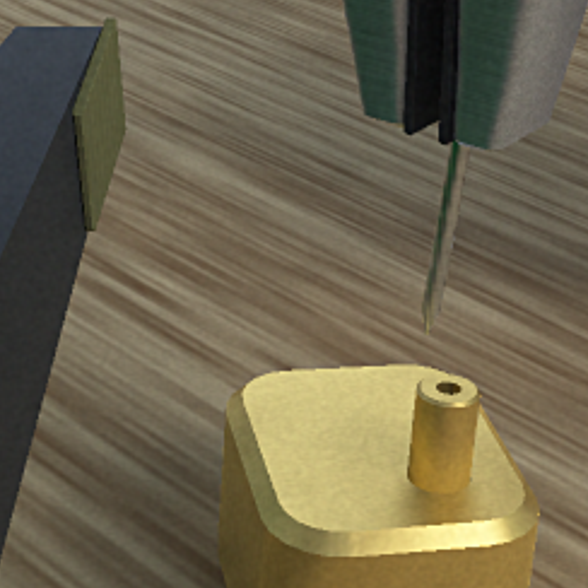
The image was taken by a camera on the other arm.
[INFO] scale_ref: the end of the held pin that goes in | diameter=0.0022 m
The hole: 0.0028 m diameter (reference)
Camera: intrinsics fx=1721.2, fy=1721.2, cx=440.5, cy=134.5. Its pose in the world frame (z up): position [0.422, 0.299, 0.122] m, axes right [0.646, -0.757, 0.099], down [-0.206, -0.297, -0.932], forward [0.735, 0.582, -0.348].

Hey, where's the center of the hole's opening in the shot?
(448, 388)
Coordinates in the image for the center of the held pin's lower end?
(426, 333)
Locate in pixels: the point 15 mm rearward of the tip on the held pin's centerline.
(448, 210)
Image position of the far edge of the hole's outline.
(449, 382)
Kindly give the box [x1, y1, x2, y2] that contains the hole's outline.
[435, 381, 461, 394]
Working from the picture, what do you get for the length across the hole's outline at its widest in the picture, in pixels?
26 px
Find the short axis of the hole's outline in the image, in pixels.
13 px
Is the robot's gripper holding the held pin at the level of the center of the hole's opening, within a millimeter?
no
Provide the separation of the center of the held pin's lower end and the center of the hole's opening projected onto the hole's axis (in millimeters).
4.1 mm
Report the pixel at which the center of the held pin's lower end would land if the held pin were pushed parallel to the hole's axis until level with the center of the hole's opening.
(422, 366)
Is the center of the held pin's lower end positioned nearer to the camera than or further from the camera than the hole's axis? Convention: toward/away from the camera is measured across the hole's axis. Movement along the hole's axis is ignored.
further
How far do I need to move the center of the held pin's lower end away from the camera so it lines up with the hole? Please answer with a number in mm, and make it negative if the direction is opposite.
-4.2
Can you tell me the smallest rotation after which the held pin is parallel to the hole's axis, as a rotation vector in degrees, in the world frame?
[-3, -2, 0]
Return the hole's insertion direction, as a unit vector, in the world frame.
[0.00, 0.00, -1.00]
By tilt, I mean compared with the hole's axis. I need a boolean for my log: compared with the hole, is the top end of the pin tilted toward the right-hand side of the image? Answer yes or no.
yes
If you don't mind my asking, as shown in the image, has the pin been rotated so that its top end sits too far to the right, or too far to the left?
Its top end sits 4° too far to the right.
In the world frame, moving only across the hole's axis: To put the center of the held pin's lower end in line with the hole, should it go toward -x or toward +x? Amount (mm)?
-x, 1.4 mm
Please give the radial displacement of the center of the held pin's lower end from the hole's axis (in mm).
5.2 mm
